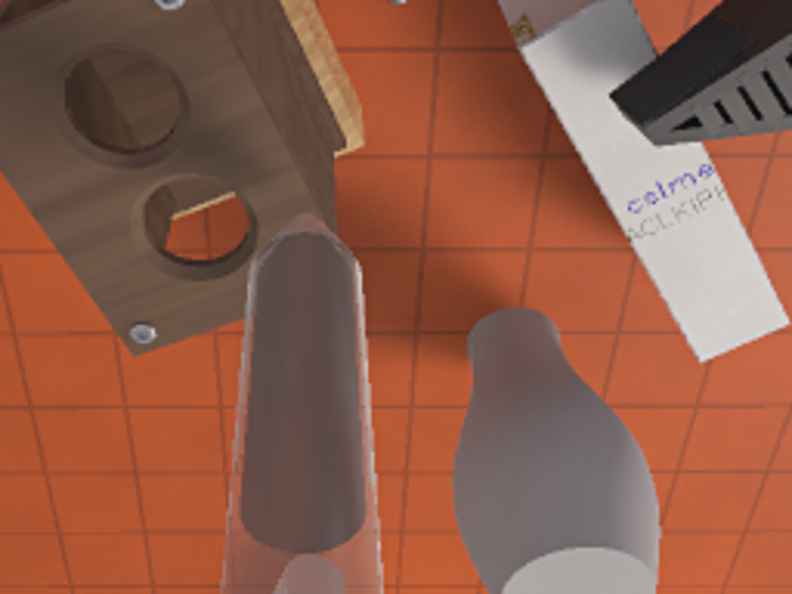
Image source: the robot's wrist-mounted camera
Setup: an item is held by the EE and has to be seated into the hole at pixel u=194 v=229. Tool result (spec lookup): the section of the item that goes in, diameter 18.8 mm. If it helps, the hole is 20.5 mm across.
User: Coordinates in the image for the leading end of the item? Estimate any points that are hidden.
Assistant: [305, 223]
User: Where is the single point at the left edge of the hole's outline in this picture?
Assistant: [140, 224]
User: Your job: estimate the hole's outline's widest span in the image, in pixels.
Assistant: 108
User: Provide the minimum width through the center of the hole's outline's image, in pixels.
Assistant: 89
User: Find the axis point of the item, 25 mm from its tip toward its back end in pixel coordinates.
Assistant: [304, 309]
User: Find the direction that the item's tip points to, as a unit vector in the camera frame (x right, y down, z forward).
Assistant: [0.00, -0.57, 0.82]
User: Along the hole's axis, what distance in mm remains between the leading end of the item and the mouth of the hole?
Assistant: 8 mm
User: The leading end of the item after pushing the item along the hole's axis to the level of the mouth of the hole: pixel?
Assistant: [306, 200]
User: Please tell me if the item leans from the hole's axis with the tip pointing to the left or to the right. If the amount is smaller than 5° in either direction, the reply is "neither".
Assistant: neither
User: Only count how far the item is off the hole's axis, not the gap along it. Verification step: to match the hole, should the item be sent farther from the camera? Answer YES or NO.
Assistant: YES
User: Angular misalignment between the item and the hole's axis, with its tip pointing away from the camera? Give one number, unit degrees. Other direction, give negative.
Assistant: 0
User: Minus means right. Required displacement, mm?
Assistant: 20 mm
